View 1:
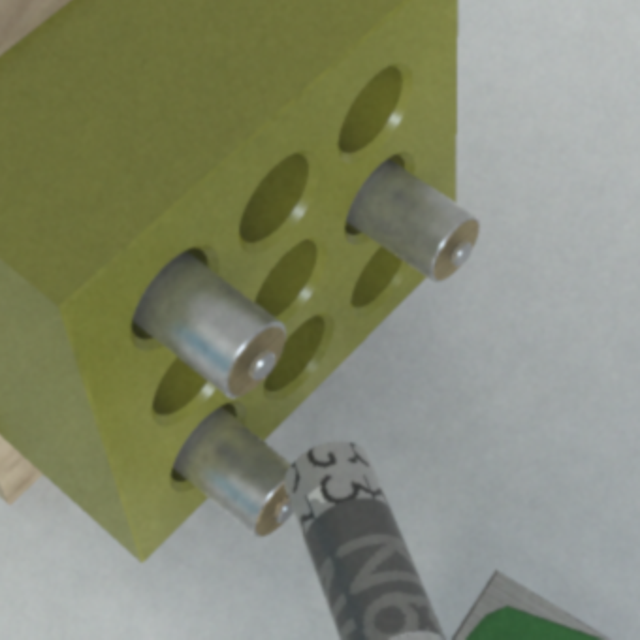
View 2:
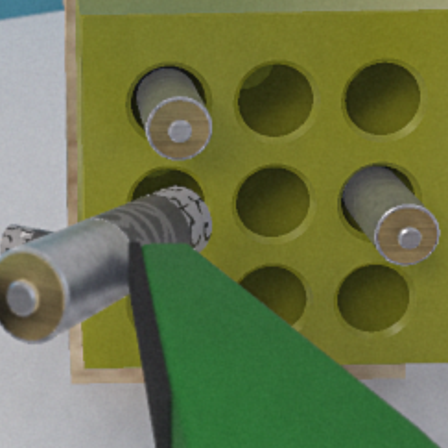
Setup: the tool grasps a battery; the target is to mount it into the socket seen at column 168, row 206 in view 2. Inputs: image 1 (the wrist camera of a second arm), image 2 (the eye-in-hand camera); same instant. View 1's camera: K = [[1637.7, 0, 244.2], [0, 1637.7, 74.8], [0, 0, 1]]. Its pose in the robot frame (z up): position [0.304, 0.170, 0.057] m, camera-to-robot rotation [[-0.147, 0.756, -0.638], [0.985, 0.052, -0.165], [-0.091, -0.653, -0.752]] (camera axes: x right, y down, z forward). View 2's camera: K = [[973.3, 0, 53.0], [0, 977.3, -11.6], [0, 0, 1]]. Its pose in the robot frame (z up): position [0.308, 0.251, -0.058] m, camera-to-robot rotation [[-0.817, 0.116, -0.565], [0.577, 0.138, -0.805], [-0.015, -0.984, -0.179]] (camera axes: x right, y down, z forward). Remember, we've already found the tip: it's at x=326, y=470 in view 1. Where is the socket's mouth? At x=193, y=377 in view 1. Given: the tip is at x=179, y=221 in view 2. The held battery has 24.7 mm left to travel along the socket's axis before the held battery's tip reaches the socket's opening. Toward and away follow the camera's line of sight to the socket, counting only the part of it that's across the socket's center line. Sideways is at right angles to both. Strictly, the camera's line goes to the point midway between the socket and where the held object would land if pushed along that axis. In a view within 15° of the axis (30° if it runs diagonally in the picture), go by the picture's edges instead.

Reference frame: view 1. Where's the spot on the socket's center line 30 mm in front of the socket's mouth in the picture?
x=371, y=520

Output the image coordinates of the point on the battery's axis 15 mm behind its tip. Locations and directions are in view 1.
x=367, y=574

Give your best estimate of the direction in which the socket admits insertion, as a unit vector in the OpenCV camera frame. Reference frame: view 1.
[-0.72, -0.48, 0.50]

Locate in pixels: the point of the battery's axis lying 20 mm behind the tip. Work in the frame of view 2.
x=121, y=250

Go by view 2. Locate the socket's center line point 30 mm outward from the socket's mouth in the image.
x=193, y=289

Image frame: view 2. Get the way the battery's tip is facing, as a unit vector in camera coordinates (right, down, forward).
[0.49, 0.02, 0.87]

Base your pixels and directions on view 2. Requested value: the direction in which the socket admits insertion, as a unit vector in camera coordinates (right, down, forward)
[0.00, -0.18, 0.98]

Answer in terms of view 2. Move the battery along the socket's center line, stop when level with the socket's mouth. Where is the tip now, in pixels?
x=160, y=162

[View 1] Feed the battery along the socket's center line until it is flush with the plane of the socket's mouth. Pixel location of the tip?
x=178, y=351

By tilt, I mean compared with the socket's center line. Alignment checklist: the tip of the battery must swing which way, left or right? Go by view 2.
left

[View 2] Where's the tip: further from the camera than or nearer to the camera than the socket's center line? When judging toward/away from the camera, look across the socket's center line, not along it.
nearer

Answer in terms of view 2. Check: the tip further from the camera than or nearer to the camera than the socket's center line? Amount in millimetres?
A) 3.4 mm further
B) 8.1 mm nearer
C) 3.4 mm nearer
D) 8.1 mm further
B

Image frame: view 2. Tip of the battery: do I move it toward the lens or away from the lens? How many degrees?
Toward the lens, 20.6°

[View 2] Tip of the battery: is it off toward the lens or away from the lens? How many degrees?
Away from the lens, 20.6°
